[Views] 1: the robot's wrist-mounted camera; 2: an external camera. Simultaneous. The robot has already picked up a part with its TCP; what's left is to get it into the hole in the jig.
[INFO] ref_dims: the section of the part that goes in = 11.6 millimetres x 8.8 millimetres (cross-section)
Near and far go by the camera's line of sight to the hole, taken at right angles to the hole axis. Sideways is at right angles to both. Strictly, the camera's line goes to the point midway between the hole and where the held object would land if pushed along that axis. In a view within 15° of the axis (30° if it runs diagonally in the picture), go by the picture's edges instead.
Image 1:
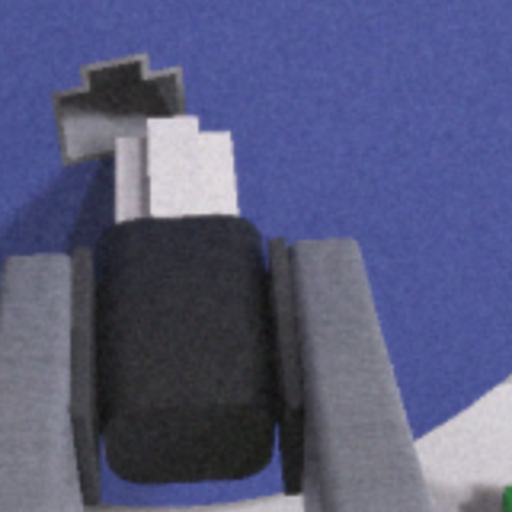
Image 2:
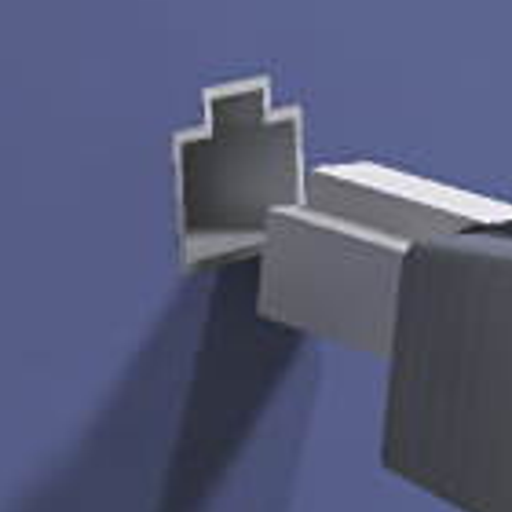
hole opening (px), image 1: (121, 116)
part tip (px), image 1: (174, 159)
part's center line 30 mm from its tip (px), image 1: (185, 369)
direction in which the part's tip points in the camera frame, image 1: [-0.01, -0.73, 0.68]
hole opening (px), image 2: (241, 189)
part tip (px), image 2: (327, 251)
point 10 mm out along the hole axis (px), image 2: (379, 195)
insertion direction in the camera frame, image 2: [-0.82, -0.10, 0.56]
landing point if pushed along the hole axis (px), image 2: (285, 249)
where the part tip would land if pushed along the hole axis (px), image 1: (167, 145)

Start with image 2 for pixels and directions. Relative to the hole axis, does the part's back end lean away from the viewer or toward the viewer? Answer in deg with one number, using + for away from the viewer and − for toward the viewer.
-11

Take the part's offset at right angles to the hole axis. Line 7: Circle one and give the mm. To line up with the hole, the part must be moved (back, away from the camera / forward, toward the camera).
Forward, toward the camera, 5.2 mm

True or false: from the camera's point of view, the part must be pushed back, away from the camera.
False

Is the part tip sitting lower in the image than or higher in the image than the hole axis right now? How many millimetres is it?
lower, 3.5 mm

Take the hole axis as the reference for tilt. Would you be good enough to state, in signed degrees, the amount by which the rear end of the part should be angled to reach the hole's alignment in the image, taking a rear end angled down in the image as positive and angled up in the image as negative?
-11°

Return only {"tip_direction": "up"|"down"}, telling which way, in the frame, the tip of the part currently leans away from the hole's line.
{"tip_direction": "up"}

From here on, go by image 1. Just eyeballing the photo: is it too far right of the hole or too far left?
It's too far right.

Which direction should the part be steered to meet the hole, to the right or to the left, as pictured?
It should be steered to the left.
